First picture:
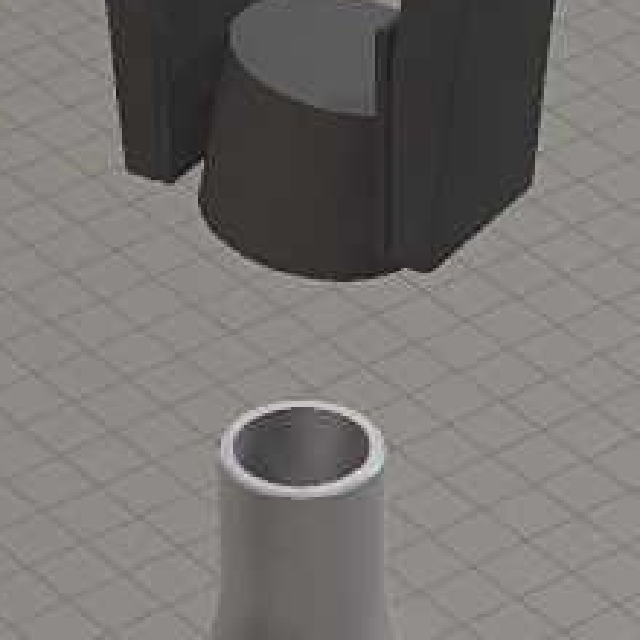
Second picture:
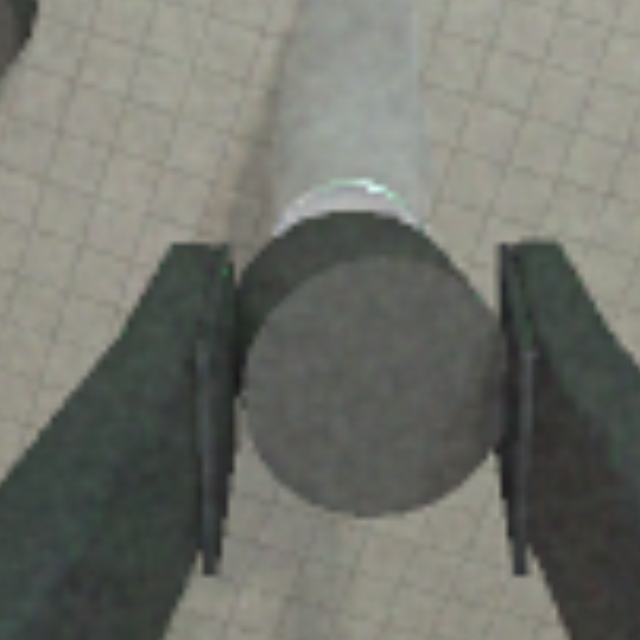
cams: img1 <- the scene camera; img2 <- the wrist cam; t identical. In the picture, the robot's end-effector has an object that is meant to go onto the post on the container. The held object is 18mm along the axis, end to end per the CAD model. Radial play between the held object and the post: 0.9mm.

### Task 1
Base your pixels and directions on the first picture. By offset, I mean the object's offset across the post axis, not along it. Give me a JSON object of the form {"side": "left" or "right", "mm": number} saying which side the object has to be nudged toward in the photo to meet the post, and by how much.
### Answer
{"side": "left", "mm": 1}

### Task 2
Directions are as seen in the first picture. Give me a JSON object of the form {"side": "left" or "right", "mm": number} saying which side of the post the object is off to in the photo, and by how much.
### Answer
{"side": "right", "mm": 1}

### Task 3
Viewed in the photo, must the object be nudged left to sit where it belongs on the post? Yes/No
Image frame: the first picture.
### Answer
Yes

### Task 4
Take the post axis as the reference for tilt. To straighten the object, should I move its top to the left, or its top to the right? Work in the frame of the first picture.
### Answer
Top to the left

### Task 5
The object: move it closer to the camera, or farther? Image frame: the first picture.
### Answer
Closer
